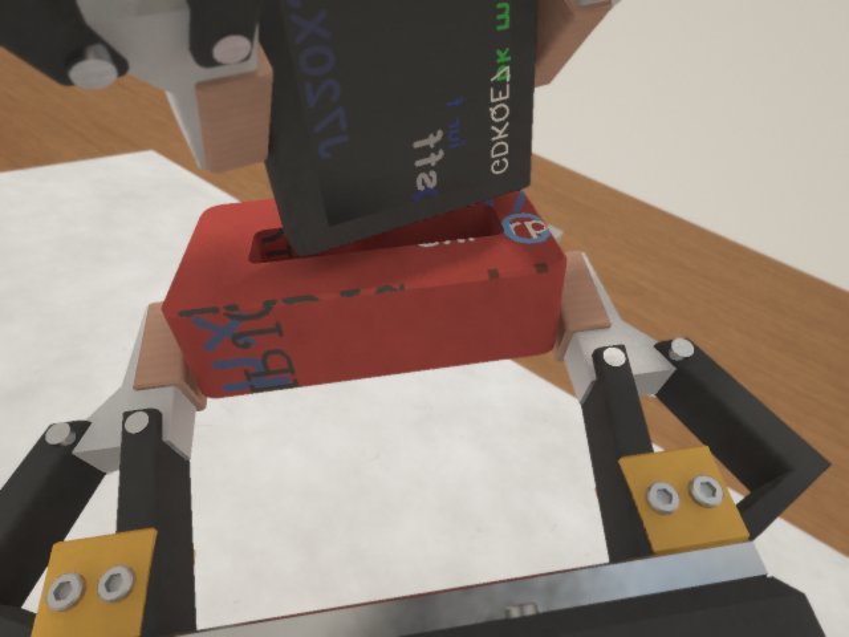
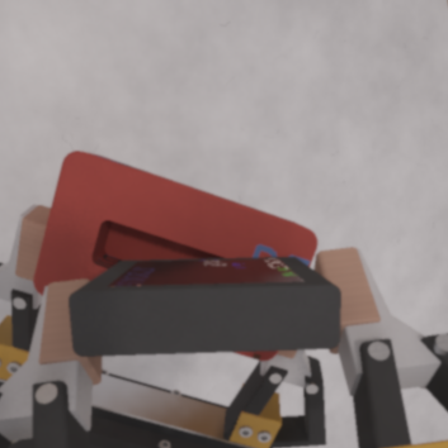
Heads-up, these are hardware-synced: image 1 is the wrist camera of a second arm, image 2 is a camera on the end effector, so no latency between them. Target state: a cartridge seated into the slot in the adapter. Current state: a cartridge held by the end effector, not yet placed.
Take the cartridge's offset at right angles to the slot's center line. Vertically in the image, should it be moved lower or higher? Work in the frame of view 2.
Higher
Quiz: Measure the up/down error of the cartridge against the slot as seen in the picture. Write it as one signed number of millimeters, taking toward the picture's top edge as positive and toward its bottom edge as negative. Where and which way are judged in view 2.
-3 mm
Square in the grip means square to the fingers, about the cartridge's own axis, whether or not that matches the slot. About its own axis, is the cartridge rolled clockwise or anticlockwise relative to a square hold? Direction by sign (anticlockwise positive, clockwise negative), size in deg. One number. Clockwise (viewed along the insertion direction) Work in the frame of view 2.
-5
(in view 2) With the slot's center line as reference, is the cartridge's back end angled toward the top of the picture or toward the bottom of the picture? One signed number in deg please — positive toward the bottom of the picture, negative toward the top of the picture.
-2
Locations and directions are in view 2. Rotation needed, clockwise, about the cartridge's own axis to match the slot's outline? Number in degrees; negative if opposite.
20
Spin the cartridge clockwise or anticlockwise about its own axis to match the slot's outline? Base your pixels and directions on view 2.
Clockwise
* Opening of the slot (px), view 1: (376, 232)
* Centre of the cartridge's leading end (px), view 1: (412, 208)
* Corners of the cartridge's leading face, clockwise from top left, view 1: (282, 231), (500, 167), (534, 186), (300, 259)
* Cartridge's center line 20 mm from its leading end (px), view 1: (402, 117)
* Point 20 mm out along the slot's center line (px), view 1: (365, 147)
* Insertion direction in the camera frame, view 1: [0.06, 0.77, 0.63]
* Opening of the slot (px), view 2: (184, 268)
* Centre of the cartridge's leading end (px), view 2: (209, 280)
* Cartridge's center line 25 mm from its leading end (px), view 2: (208, 295)
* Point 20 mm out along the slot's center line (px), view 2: (181, 281)
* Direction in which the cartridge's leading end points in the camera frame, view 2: [-0.05, -0.21, 0.98]
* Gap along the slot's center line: 5 mm
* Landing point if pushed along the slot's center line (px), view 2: (209, 277)
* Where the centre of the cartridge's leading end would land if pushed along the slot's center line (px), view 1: (413, 228)
